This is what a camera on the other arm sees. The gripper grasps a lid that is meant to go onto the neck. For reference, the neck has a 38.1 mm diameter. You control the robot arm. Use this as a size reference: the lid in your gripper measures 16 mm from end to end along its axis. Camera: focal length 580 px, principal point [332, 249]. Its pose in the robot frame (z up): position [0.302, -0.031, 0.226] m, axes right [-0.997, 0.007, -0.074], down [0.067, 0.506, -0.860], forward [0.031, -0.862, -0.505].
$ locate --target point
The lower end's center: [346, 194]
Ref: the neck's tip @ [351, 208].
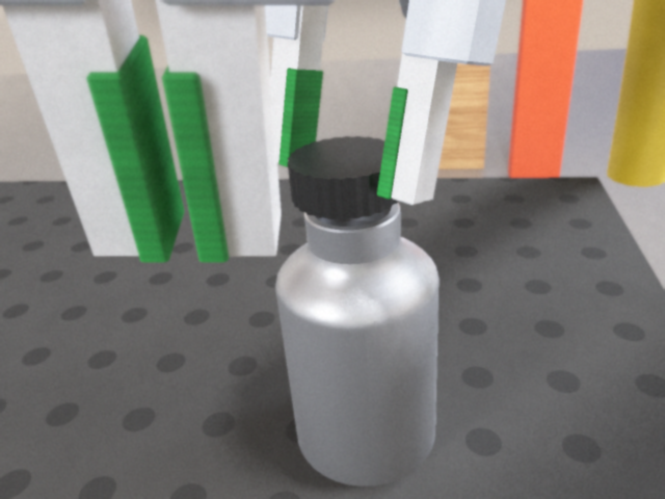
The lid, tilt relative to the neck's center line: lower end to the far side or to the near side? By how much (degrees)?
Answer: 0 degrees
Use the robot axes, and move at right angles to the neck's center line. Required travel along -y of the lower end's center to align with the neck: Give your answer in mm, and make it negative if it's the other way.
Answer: 4.4
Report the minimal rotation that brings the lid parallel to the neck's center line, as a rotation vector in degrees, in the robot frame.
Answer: [0, 0, 0]
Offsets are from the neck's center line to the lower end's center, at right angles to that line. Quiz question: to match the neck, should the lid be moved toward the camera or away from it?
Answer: Away from it
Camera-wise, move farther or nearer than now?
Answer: Farther
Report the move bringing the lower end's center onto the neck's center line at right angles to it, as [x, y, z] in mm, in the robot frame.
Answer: [-1.7, -4.4, 0.0]
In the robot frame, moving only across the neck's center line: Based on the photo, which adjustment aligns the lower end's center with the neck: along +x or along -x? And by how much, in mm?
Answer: -x, 1.7 mm
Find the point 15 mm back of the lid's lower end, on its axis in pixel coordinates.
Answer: [344, 157]
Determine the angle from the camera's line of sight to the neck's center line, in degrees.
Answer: 64 degrees
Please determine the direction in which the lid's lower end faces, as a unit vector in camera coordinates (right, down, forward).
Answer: [0.07, 0.86, 0.51]
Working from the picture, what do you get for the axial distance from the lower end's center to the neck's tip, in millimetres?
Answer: 8.4 mm
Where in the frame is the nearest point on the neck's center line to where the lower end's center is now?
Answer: [350, 188]
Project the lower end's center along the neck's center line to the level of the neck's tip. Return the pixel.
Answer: [348, 213]
